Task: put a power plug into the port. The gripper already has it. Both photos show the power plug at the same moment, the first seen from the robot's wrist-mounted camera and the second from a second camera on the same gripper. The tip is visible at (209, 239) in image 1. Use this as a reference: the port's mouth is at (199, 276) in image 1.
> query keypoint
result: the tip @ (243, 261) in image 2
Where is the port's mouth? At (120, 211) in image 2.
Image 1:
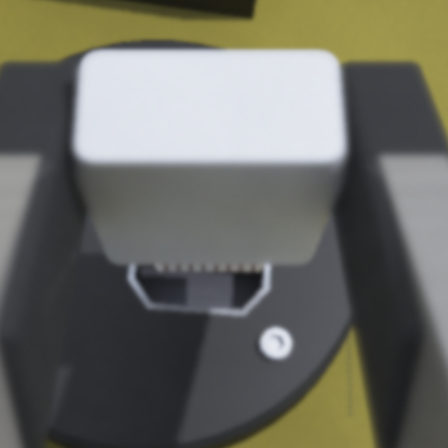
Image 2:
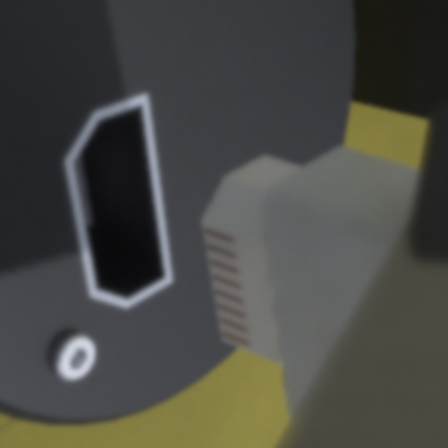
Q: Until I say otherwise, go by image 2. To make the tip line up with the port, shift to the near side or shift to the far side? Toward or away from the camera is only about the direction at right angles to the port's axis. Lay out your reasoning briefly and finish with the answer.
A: Image 2: tip at (243, 261), port at (120, 211)
Image 1: tip at (209, 239), port at (199, 276)
Let g be the gap along the axis, d the offset away from image 2's camera, and s the offset downward in image 2
s ≈ 1.1 mm
In image 2 it looks 12.0 mm out along the axis: 0.74 g + 0.67 d = 12.0
In image 1 it looks 1.6 mm across the axis (right is positive): 0.65 d + 0.76 s = 1.6
Solving: g = 15.2 mm, d = 1.2 mm
=> near side
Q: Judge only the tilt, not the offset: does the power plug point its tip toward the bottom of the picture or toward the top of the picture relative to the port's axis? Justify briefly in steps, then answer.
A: Tip at (243, 261)
10 mm back along its center line: (323, 291)
If it were straight, that would be at (327, 288)
The difference has a component of 4.3 px toward the bottom of the picture
At about 10.42 px/mm, that's 4.3 / 10.42 = 0.4 mm
Its tail end leans asin(0.4 / 10) = 2° that way, so its tip points toward the top of the picture
=> up
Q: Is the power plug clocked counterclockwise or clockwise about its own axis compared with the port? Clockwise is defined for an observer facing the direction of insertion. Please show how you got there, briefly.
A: Across its tip, its midline runs from (229, 172) to (254, 340)
Matched to the port, that would run from (235, 169) to (250, 343)
So it's rolled about 4° counterclockwise
=> counterclockwise
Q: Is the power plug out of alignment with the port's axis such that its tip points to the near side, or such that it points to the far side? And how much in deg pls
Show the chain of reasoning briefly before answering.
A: If it were straight, the power plug would be seen about 55° from end-on
It's seen about 52° from end-on
Its tail end leans 55 - 52 = 3° to the near side, so its tip points to the far side
=> 3° to the far side
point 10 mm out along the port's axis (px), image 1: (198, 254)
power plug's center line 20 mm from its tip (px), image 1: (209, 189)
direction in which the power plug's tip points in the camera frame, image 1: [0.00, 0.41, 0.91]
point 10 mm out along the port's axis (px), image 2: (198, 235)
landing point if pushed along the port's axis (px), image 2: (125, 224)
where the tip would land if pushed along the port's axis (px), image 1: (209, 274)
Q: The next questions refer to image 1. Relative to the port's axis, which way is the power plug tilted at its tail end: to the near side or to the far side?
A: near side
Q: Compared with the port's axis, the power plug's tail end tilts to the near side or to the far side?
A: near side
